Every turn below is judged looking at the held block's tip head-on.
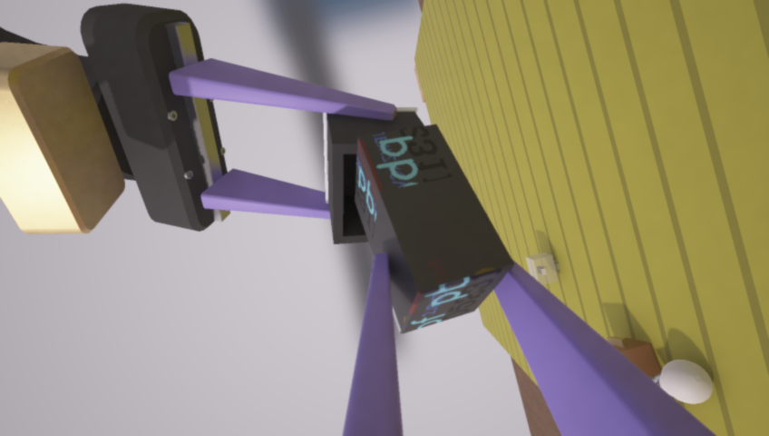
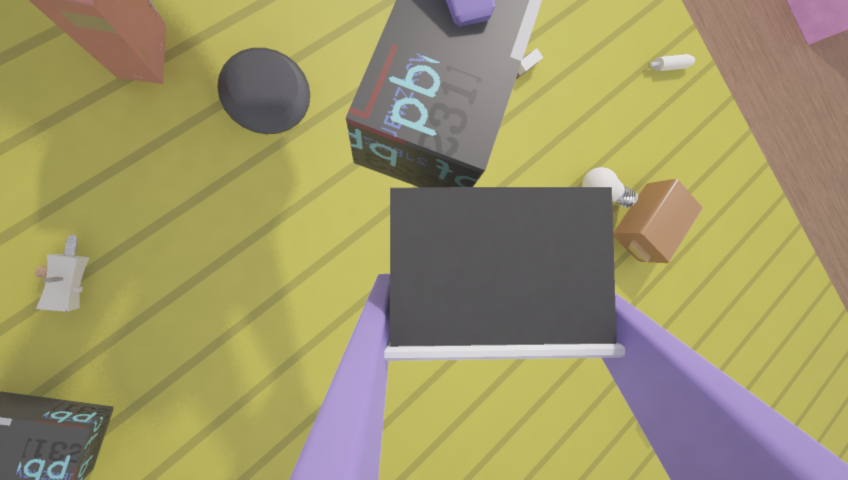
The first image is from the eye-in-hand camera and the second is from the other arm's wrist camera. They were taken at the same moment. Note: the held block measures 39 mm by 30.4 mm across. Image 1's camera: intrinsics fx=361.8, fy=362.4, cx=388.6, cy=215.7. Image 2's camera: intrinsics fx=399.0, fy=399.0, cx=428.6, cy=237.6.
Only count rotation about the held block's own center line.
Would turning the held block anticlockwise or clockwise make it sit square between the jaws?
clockwise
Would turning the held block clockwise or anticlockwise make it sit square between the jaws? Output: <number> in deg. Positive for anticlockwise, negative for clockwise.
-6
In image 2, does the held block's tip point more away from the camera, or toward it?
toward
